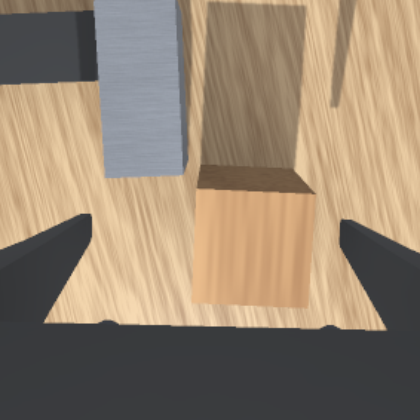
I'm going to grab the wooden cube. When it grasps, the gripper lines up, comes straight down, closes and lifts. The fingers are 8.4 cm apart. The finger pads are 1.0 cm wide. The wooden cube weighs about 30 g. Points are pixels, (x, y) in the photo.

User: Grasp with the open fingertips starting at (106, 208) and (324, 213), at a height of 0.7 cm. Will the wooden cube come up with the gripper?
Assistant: Yes
